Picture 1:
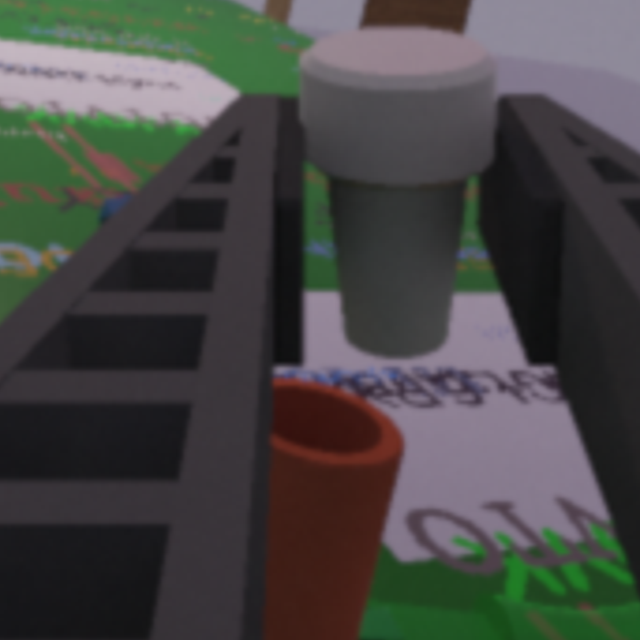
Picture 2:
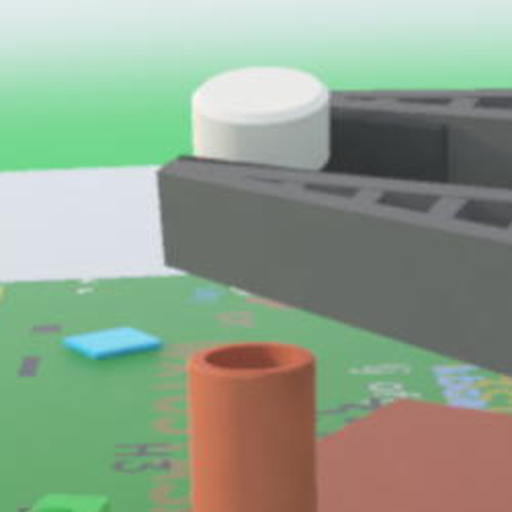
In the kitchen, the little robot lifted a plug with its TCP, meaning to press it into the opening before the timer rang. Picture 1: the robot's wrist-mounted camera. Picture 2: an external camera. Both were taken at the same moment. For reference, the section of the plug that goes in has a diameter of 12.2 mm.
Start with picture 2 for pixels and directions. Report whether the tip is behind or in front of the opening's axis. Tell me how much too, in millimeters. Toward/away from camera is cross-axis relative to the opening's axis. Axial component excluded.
Behind, 5 mm
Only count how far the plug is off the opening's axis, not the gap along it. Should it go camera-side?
Yes.
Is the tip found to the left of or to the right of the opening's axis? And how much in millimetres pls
Right, 2 mm
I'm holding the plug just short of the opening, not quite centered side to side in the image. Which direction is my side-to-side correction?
Leftward.
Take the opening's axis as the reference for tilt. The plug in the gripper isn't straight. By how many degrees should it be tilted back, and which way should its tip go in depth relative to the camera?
15°, tip toward the camera
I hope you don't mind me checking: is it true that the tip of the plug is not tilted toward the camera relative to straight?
Yes
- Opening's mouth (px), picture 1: (315, 418)
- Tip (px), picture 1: (395, 332)
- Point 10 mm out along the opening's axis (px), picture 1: (340, 315)
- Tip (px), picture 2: (263, 280)
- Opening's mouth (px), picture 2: (251, 357)
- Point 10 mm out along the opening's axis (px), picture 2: (249, 283)
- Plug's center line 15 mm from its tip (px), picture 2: (261, 176)
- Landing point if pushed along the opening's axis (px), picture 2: (264, 347)
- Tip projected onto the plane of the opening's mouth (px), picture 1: (372, 427)
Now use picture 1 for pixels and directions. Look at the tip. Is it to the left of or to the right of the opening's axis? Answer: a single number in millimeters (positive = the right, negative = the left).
5
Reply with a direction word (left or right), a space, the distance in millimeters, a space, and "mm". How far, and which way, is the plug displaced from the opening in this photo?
right 5 mm
